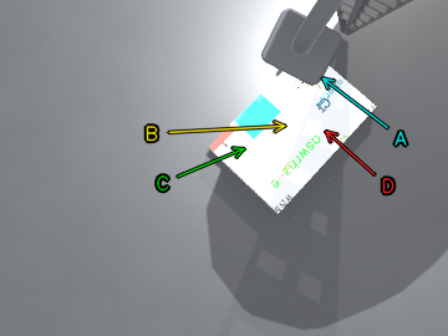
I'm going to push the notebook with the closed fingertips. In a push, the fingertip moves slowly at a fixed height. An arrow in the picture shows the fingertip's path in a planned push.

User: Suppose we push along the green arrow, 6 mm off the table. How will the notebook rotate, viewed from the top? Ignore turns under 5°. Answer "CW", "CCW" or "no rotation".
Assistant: no rotation

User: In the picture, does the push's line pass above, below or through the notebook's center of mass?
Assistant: Through it

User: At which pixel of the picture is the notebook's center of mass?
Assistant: [292, 127]

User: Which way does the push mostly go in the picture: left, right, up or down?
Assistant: right

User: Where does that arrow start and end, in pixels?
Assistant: From [177, 176] to [243, 148]
